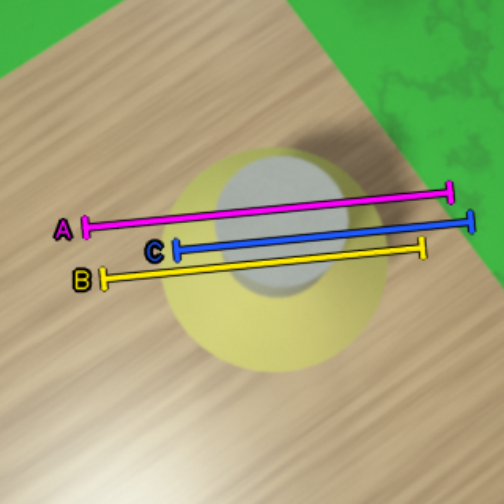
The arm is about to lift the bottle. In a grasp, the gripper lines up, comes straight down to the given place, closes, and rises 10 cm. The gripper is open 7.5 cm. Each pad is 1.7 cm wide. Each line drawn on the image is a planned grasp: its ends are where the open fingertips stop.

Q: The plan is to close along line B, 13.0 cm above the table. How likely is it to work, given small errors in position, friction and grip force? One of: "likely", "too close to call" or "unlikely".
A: likely
